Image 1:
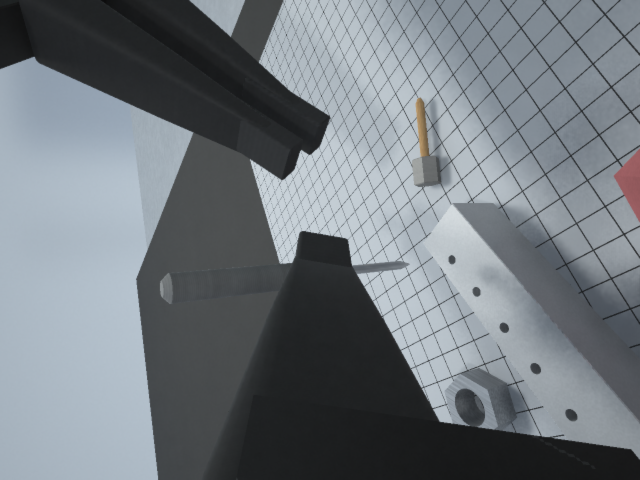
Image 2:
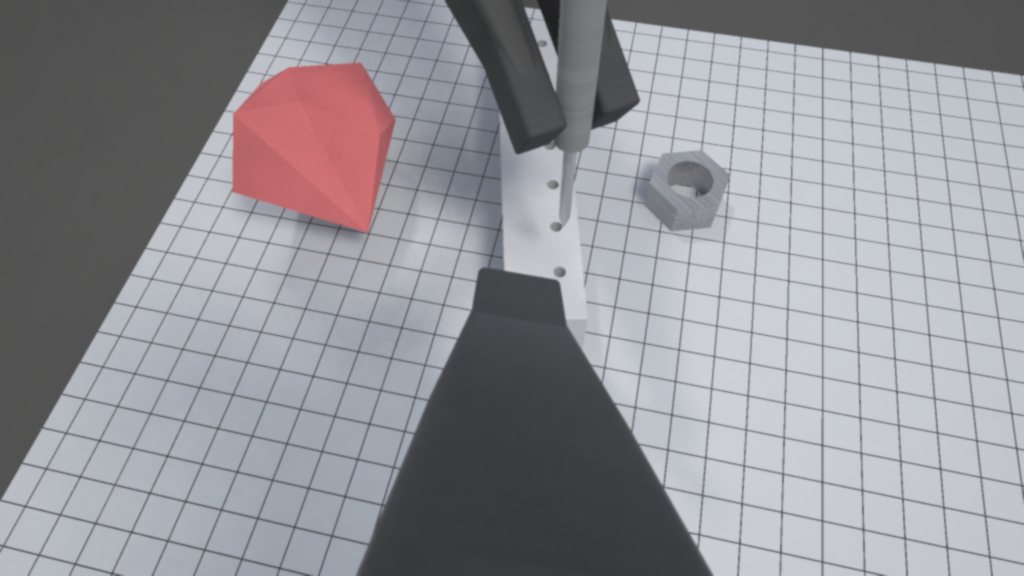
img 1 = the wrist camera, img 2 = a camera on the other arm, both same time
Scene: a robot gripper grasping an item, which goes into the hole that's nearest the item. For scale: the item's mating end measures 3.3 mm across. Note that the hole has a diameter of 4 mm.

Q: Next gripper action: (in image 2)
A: It's lined up and straight, so guide it straight in.
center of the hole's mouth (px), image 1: (451,259)
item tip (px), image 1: (409,264)
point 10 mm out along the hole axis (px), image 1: (435,261)
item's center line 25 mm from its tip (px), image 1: (357,269)
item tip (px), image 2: (563,226)
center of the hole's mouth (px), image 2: (559,272)
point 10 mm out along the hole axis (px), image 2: (561,254)
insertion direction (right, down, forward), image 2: [0.01, 0.50, 0.86]
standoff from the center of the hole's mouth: 24.2 mm
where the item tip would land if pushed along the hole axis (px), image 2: (559,271)
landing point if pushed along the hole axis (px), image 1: (452,259)
